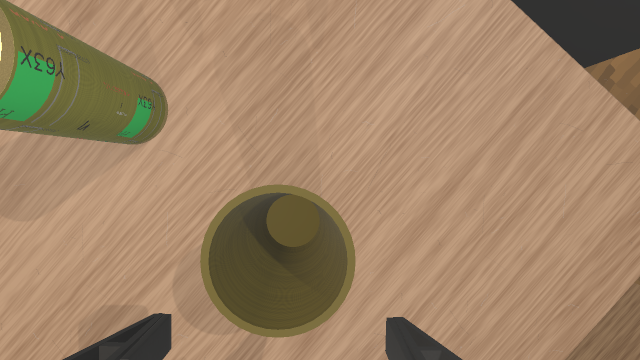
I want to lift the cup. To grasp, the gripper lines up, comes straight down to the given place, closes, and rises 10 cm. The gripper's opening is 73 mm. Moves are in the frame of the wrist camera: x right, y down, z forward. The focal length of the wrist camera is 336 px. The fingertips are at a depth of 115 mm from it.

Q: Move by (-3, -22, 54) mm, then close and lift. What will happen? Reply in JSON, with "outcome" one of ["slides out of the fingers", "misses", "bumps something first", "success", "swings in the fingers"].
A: {"outcome": "success"}
